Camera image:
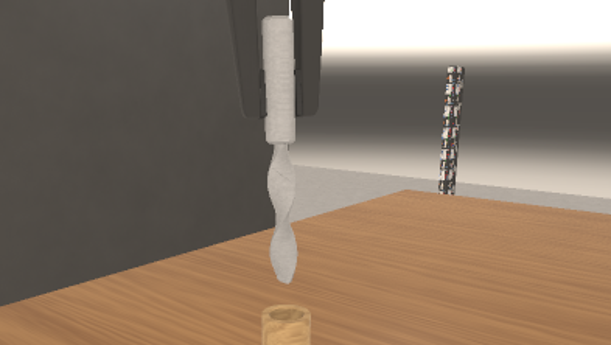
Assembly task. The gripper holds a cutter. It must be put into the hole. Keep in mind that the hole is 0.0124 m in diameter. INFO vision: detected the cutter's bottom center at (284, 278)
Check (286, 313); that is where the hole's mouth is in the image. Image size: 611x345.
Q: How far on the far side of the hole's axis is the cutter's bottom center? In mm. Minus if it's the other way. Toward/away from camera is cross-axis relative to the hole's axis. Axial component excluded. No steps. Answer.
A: 5.3
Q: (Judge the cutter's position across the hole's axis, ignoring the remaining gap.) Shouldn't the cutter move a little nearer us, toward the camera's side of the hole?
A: Yes
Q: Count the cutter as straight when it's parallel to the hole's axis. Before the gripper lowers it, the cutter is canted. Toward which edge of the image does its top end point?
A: Left
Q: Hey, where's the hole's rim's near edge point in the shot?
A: (286, 320)
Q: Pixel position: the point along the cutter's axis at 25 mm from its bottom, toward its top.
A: (282, 212)
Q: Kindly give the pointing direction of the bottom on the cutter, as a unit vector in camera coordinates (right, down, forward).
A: [0.02, 0.96, 0.26]
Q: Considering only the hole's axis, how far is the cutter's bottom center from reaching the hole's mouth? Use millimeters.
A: 11.3 mm
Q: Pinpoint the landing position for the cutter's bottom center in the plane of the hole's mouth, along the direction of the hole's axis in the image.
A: (283, 307)
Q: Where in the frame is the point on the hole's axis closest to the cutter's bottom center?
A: (286, 283)
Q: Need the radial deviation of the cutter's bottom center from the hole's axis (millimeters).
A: 5.4 mm
